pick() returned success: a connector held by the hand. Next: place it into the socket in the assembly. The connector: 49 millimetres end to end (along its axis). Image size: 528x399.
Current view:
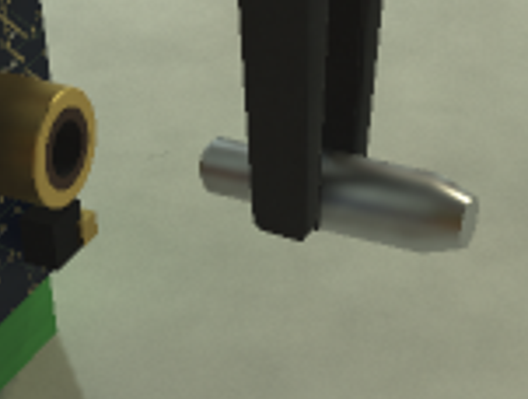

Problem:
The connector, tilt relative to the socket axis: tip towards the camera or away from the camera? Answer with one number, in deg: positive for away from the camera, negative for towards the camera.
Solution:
-1
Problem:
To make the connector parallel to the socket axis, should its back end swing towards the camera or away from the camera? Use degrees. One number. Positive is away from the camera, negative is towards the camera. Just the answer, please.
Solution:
-1
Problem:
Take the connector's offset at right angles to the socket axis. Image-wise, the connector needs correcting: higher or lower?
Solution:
Lower
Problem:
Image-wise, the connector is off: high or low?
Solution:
High
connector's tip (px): (207, 163)
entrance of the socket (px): (66, 148)
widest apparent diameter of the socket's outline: 59 px
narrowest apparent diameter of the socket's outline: 28 px
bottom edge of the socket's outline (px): (61, 177)
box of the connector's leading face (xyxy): [199, 143, 216, 182]
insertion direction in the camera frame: [-0.91, -0.28, 0.29]
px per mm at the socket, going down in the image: 5.7
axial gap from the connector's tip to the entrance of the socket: 28.9 mm
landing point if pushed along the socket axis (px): (65, 129)
